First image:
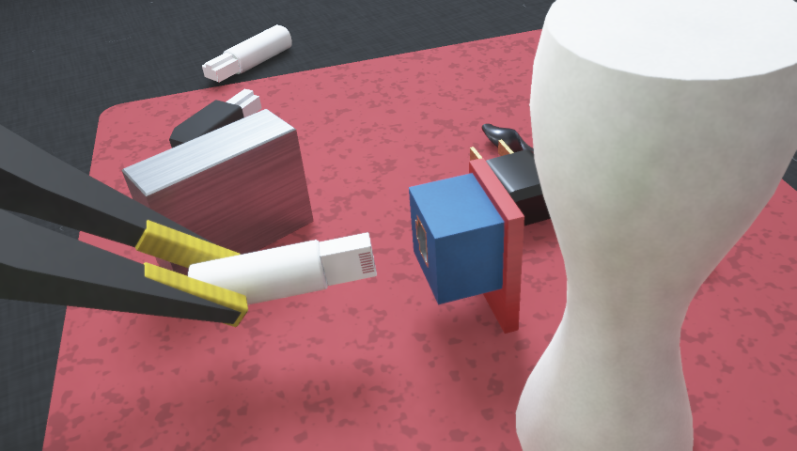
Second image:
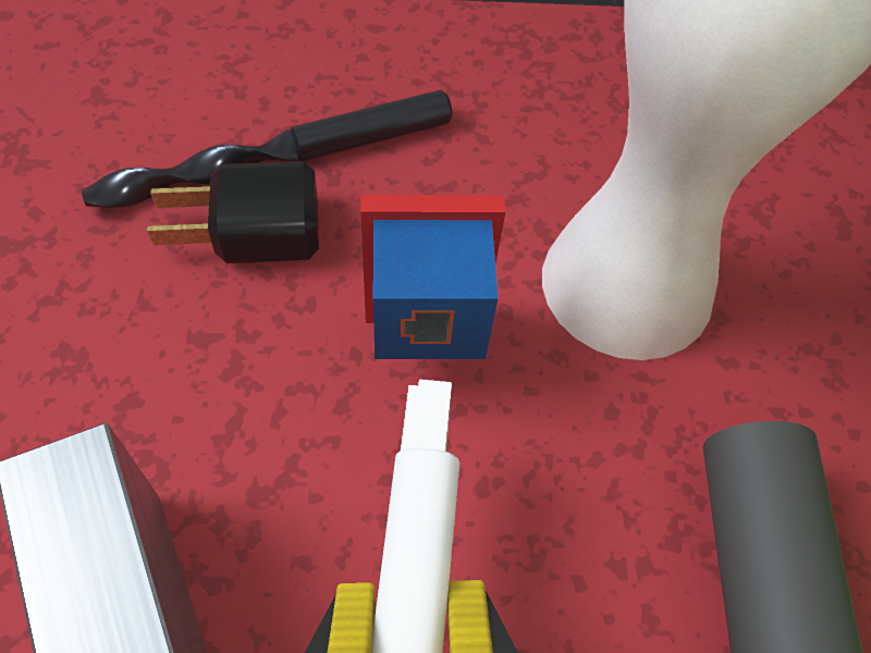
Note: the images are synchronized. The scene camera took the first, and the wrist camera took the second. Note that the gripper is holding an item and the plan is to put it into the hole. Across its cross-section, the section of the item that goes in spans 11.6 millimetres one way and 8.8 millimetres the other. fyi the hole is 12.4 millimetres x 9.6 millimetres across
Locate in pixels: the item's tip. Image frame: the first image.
[372, 254]
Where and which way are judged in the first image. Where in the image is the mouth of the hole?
[422, 241]
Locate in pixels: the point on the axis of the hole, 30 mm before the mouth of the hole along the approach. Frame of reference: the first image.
[325, 264]
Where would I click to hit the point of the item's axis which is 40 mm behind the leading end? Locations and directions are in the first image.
[240, 280]
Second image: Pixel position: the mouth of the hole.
[431, 327]
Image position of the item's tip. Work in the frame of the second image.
[435, 391]
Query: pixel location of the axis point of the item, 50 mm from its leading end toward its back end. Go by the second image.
[408, 643]
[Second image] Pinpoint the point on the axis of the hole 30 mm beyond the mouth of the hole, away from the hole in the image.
[435, 455]
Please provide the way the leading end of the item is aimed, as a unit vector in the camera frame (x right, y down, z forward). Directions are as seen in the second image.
[0.10, -0.88, 0.46]
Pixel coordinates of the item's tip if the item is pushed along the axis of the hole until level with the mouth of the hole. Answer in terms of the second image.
[433, 327]
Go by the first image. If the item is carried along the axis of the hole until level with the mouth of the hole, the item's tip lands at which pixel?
[423, 242]
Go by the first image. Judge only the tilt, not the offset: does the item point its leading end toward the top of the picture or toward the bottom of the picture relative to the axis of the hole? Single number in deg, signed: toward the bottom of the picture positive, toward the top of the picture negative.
2
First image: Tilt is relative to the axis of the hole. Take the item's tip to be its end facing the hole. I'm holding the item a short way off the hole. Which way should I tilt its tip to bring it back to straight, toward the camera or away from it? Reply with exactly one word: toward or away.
away
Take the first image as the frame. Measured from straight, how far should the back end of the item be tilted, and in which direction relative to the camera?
8°, toward the camera
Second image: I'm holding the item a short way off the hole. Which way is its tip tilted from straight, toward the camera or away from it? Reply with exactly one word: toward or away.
toward
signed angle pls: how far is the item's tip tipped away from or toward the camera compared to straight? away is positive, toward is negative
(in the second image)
-3°
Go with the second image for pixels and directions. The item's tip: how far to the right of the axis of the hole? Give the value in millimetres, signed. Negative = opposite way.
0.4
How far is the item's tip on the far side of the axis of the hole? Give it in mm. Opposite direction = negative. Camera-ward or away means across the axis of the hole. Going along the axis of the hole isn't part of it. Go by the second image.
0.0
